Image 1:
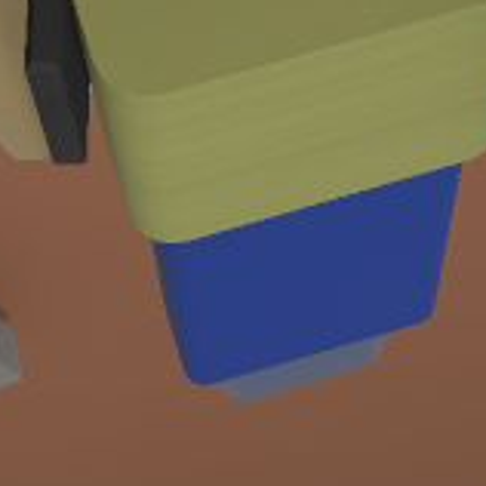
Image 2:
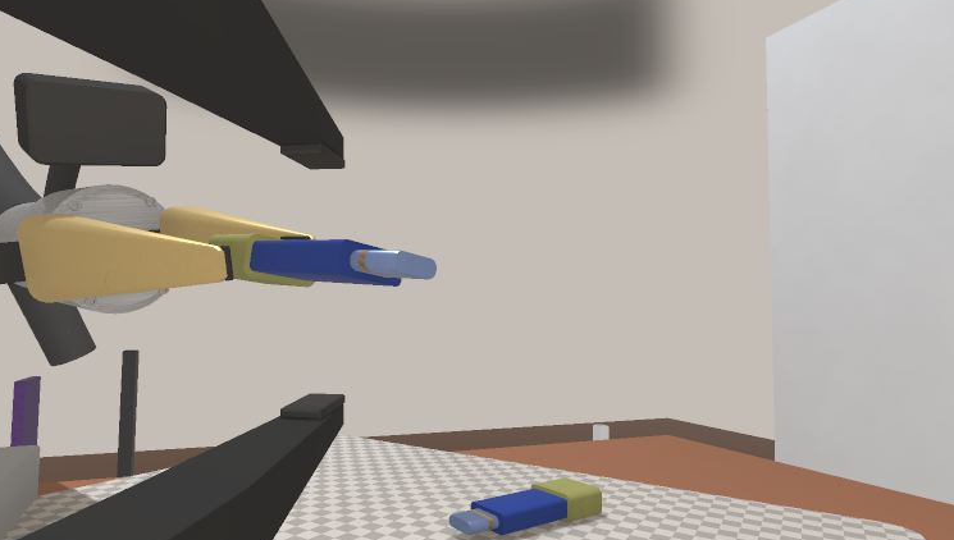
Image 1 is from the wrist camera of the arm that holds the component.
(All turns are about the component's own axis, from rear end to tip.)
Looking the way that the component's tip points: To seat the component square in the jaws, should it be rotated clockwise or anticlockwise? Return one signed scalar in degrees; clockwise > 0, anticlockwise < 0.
17.3
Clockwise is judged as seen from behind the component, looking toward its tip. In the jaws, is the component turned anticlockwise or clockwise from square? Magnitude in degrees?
17.3° anticlockwise
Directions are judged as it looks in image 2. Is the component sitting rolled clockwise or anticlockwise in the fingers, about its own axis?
clockwise
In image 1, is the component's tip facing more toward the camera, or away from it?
away
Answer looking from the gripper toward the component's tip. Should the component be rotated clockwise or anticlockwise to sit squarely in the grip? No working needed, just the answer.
clockwise
